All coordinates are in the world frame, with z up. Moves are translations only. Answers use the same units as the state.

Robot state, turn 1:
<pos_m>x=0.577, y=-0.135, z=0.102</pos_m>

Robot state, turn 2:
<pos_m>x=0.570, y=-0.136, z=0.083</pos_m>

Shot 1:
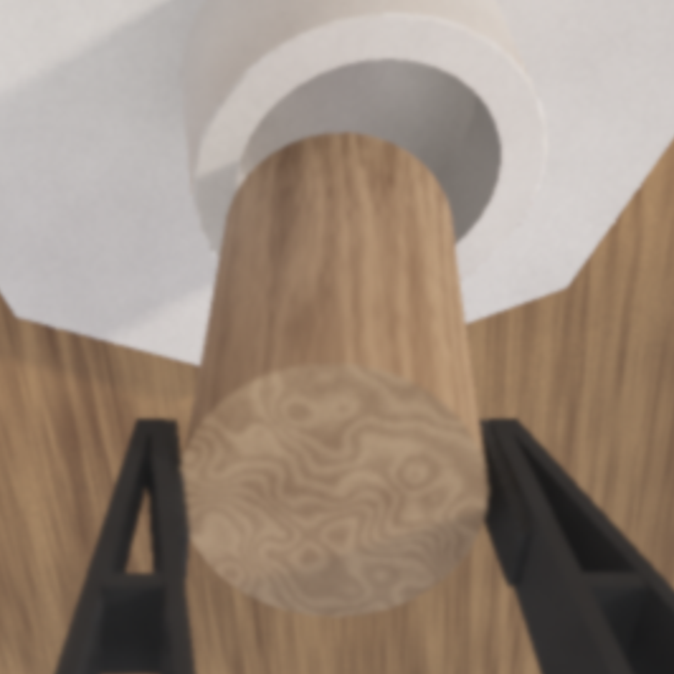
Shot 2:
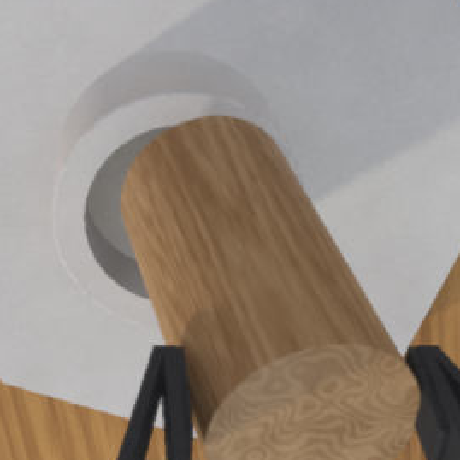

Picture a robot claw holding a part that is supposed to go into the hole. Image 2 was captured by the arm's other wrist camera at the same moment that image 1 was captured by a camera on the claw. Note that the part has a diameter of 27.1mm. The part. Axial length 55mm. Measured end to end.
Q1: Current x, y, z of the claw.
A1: x=0.570, y=-0.136, z=0.083
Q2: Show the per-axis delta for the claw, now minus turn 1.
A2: x=-0.007, y=-0.001, z=-0.019
